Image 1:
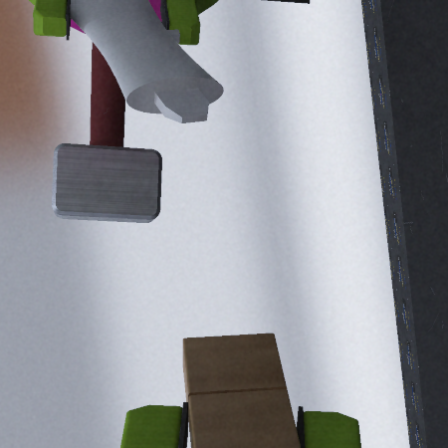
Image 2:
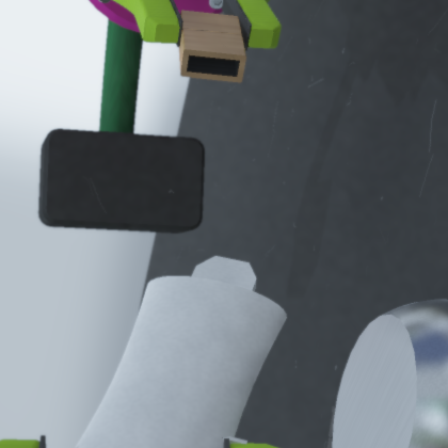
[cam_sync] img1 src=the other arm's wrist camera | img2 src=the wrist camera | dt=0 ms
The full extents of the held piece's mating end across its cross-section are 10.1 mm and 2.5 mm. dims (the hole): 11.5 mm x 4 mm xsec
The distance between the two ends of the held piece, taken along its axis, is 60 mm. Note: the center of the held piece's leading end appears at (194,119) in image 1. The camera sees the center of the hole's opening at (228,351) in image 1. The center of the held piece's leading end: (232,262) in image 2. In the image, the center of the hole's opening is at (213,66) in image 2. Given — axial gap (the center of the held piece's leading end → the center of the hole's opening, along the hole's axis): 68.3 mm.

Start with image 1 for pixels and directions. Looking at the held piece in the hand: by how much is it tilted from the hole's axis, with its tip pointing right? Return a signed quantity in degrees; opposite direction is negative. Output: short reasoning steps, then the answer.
Tip at (194,119)
50 mm back along its center line: (119,21)
If it were straight, that would be at (179,30)
The difference has a component of 56.9 px left
At about 3.96 px/mm, that's 56.9 / 3.96 = 14.4 mm
Its rear end leans asin(14.4 / 50) = 17° that way, so its tip points right
Answer: +17
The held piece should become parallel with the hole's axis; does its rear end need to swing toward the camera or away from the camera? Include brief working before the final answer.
Tip at (194,119)
50 mm back along its center line: (119,21)
If it were straight, that would be at (179,30)
The difference has a component of 21.7 px toward the camera
At about 3.87 px/mm, that's 21.7 / 3.87 = 5.6 mm
Its rear end leans asin(5.6 / 50) = 6° that way, so its tip points away from the camera
Answer: Away
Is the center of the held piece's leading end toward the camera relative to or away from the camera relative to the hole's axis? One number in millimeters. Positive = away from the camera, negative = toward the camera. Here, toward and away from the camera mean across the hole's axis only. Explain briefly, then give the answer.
Image 1: tip at (194,119), hole at (228,351)
Image 2: tip at (232,262), hole at (213,66)
Let g be the gap along the axis, d the offset away from image 1's camera, and s the offset to the right in image 1
s ≈ 0.9 mm
In image 1 it looks 49.4 mm out along the axis: 0.67 g - 0.74 d = 49.4
In image 2 it looks -1.1 mm across the axis (right is positive): 0.41 d + 0.91 s = -1.1
Solving: g = 68.6 mm, d = -4.7 mm
Answer: -4.7
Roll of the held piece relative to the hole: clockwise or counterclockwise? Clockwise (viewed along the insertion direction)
Counterclockwise
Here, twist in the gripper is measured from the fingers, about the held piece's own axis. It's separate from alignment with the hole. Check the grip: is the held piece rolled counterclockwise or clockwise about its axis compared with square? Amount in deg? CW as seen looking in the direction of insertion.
0°
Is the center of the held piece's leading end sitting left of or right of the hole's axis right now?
Right
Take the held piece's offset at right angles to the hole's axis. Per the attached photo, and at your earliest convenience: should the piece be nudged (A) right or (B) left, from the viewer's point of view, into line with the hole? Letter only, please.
B
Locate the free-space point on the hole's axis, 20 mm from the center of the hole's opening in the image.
(215,273)
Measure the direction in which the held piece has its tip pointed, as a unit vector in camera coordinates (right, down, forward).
[0.42, 0.62, -0.67]
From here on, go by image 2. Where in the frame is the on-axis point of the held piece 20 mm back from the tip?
(200,339)
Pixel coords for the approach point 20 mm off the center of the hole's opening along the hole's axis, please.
(218,106)
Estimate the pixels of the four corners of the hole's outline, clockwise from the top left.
(188,55), (240,60), (237,77), (186,71)
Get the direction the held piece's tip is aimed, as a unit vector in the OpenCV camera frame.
[0.31, -0.60, 0.74]
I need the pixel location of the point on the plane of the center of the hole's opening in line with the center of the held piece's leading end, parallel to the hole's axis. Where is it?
(210,86)
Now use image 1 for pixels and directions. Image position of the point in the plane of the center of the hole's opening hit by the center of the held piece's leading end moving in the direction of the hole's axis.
(230,326)
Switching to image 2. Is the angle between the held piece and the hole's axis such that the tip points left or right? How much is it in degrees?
18° right
